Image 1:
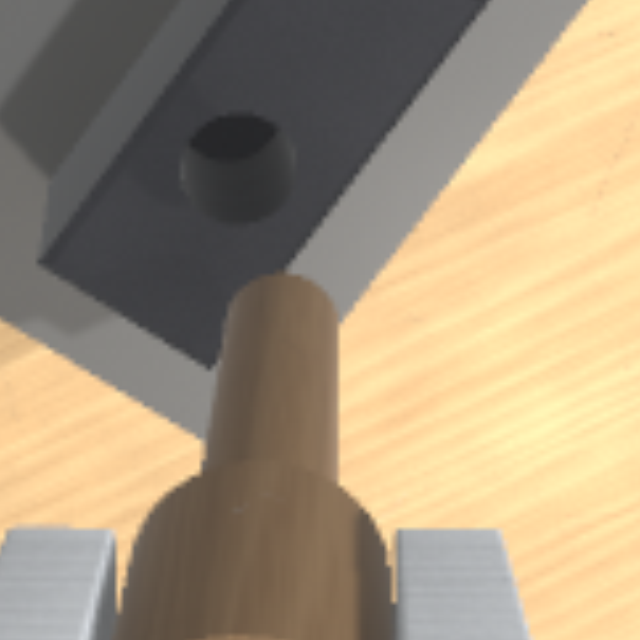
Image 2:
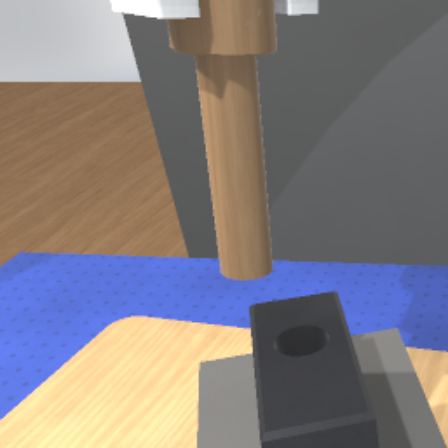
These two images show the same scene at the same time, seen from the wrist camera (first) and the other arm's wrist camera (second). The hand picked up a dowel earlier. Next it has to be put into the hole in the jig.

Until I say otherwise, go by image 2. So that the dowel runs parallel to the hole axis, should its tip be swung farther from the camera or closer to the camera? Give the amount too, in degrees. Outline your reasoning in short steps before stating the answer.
If it were straight, the dowel would be seen about 63° from end-on
It's seen about 66° from end-on
Its tail end leans 66 - 63 = 3° farther from the camera, so its tip points closer to the camera
=> Farther, 3°
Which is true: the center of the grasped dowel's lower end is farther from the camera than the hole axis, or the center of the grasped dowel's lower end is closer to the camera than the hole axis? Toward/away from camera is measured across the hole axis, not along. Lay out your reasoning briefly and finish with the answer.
Image 2: tip at (247, 269), hole at (301, 340)
Image 1: tip at (282, 326), hole at (239, 169)
Let g be the gap along the axis, d the offset away from image 2's camera, and s the offset to the right in image 2
s ≈ -10.5 mm
In image 2 it looks 20.7 mm out along the axis: 0.83 g + 0.55 d + 0.02 s = 20.7
In image 1 it looks 1.8 mm across the axis (right is positive): -0.69 d - 0.72 s = 1.8
Solving: g = 19.7 mm, d = 8.3 mm
=> Farther
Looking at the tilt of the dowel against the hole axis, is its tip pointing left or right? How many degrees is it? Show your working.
Tip at (247, 269)
50 mm back along its center line: (226, 65)
If it were straight, that would be at (203, 69)
The difference has a component of 23.4 px right
At about 4.64 px/mm, that's 23.4 / 4.64 = 5.0 mm
Its tail end leans asin(5.0 / 50) = 6° that way, so its tip points left
=> Left, 6°
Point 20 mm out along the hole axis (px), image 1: (249, 226)
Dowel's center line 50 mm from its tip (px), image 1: (261, 556)
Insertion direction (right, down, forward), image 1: [-0.11, -0.26, 0.96]
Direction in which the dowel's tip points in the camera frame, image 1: [0.01, -0.25, 0.97]
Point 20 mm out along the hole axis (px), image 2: (290, 276)
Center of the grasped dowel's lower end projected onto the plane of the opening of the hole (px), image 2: (260, 331)
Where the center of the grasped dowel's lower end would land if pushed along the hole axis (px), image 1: (270, 262)
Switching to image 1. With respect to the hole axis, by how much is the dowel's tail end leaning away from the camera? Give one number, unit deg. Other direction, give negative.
-1
